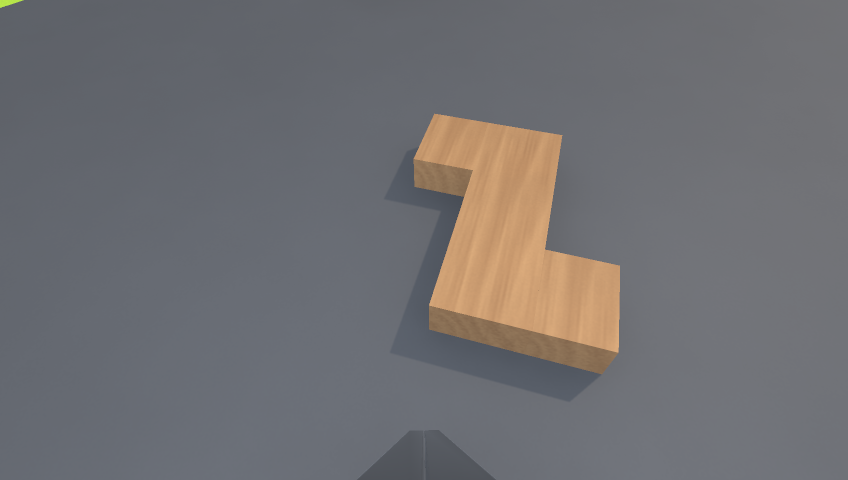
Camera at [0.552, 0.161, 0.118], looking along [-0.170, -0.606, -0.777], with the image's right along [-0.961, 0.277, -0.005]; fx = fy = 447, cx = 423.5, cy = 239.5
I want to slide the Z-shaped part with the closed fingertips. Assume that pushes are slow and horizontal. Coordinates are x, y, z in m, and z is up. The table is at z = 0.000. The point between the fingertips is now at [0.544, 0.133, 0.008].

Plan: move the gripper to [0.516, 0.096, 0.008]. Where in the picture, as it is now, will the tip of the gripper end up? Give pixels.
[481, 283]

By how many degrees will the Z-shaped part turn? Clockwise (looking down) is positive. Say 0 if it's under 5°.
0

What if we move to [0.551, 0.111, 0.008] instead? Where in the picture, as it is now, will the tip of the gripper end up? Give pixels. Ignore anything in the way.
[374, 361]
